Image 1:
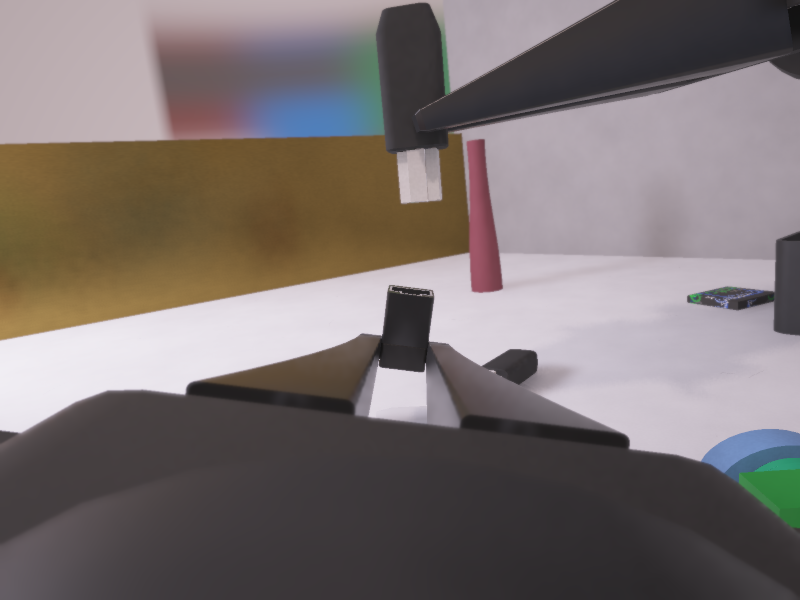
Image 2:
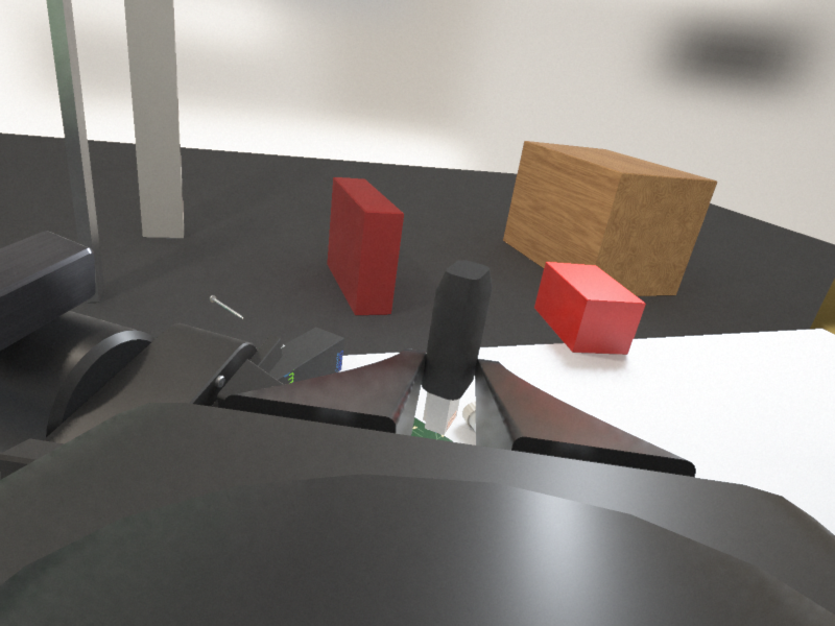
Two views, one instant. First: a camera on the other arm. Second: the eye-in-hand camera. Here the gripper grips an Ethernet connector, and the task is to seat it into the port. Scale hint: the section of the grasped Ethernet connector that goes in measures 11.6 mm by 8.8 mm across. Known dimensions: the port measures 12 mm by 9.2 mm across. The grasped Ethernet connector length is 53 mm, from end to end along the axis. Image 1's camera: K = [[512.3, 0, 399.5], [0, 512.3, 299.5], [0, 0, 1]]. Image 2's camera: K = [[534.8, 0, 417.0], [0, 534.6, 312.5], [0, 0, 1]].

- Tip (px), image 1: [421, 201]
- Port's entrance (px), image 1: [411, 290]
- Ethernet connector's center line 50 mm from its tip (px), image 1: [407, 22]
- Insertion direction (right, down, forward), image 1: [-0.12, 0.97, 0.19]
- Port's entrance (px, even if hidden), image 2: [437, 476]
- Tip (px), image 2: [441, 422]
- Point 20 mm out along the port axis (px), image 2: [443, 439]
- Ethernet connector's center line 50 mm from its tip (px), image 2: [466, 278]
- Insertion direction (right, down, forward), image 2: [-0.07, 0.79, 0.60]
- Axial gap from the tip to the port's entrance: 27.7 mm
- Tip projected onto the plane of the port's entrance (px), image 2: [433, 475]
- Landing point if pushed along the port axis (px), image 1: [410, 291]
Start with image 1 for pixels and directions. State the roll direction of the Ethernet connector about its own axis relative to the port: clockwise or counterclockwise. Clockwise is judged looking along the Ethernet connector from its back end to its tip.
Clockwise
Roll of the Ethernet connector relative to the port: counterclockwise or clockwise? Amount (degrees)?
Clockwise, 9 deg
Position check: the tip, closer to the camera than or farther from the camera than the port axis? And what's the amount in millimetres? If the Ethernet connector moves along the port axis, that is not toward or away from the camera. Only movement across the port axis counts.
Closer, 1.5 mm
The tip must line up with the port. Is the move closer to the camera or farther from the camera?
Farther
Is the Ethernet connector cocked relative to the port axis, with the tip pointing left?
No
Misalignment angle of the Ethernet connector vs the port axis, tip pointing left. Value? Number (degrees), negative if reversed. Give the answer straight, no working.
-12
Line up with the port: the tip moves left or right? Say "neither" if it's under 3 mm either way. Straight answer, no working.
neither
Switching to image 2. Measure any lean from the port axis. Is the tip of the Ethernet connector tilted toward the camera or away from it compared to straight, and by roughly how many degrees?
Toward the camera, 12°
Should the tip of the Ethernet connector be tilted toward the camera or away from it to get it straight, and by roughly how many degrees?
Away from the camera, 12°
